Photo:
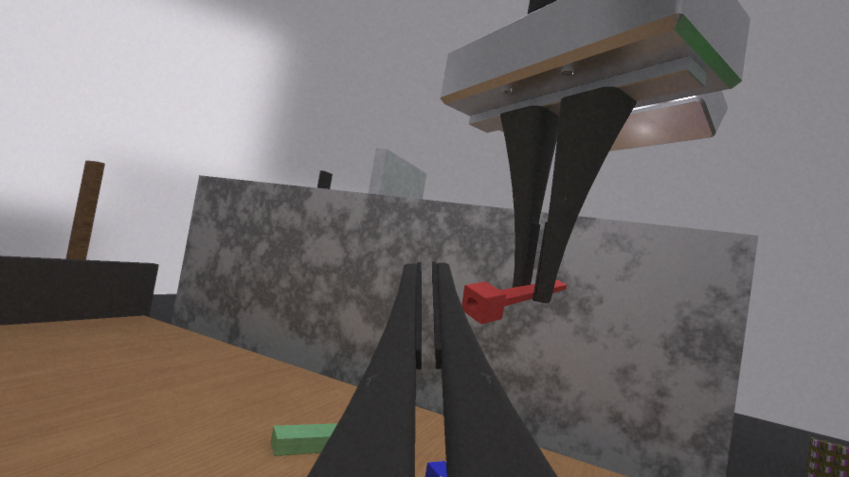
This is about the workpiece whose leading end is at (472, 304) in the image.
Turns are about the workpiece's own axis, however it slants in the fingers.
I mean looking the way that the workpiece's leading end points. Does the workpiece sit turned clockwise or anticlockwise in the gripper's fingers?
anticlockwise
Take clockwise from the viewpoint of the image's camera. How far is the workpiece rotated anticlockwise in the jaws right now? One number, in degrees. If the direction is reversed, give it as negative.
-15
